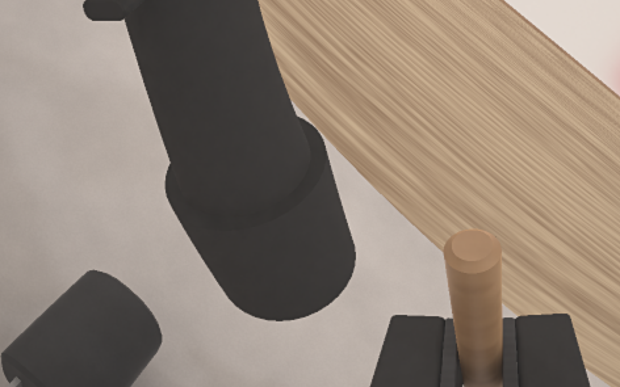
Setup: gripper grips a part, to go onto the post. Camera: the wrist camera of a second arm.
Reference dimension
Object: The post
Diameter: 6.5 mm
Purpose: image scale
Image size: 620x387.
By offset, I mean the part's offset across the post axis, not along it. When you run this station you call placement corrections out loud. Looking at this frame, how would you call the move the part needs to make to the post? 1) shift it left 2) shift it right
2
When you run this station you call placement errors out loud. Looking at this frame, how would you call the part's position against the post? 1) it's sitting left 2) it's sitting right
1
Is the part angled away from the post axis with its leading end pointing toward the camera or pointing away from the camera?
away
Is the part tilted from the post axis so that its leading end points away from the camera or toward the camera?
away
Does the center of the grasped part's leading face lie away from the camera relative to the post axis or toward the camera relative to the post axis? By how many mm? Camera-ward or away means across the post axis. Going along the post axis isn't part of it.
toward, 3.3 mm
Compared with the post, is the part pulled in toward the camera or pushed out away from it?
Pulled in
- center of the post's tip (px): (472, 245)
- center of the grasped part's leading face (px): (286, 261)
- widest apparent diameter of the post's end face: 41 px
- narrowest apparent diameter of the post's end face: 31 px
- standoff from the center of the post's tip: 7.9 mm
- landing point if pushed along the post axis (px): (308, 306)
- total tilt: 2.0 degrees
